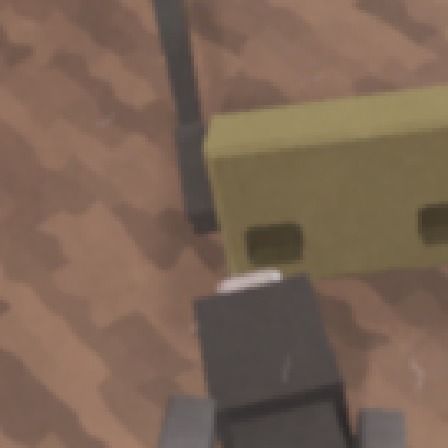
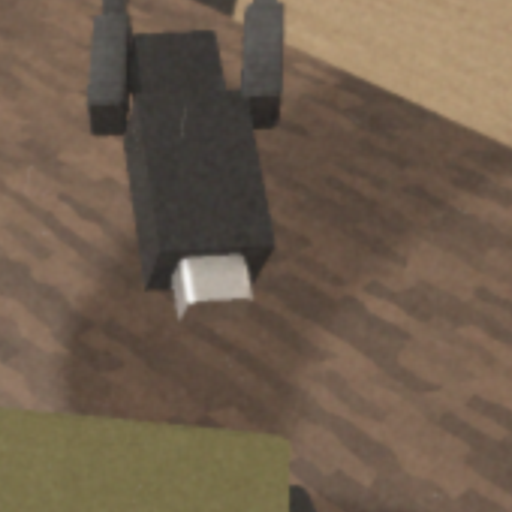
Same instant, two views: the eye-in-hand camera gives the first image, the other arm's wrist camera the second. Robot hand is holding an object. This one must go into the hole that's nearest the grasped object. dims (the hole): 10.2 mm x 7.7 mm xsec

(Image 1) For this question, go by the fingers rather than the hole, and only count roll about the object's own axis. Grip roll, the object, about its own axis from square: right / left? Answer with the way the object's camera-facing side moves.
Left

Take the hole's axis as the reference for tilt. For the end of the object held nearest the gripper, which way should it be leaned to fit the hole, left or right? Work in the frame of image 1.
left

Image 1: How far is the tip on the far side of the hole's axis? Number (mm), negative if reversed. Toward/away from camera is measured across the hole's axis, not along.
-2.8
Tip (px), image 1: (251, 295)
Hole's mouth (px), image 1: (274, 244)
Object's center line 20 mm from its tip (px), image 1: (269, 367)
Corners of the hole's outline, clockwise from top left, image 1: (241, 228), (300, 220), (307, 260), (249, 267)
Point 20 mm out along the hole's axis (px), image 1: (268, 302)
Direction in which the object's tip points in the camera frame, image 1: [-0.18, -0.60, 0.78]
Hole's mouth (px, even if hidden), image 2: (189, 465)
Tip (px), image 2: (215, 311)
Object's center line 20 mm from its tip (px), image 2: (195, 196)
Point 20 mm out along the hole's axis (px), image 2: (196, 340)
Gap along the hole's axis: 23.3 mm
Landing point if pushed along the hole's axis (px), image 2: (208, 460)
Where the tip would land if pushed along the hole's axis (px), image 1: (260, 227)

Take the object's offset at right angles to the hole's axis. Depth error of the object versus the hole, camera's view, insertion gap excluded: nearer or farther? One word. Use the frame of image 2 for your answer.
nearer

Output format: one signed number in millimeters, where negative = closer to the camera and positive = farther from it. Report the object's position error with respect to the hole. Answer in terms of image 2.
-3.0
